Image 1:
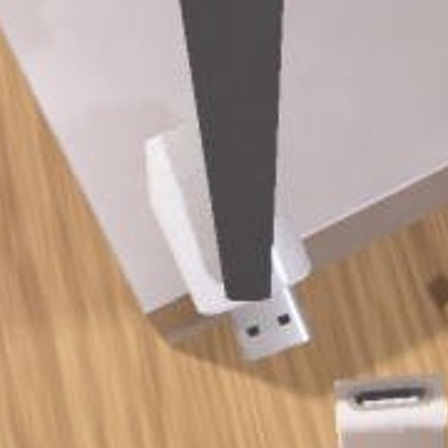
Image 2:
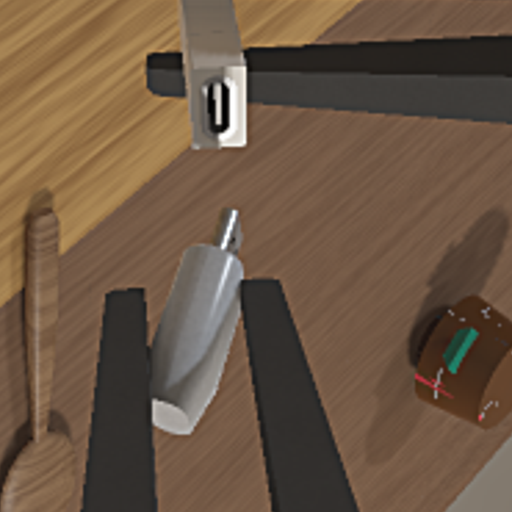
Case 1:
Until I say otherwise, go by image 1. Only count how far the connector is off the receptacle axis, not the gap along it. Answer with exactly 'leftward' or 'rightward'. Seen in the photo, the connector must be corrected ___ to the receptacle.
rightward
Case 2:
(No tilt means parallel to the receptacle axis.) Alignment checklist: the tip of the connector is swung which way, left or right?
right
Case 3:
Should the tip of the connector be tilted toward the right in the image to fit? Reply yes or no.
no
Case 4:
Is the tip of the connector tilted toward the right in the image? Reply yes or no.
yes
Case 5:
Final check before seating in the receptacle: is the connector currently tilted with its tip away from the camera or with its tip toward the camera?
It is tilted with its tip 23° toward the camera.
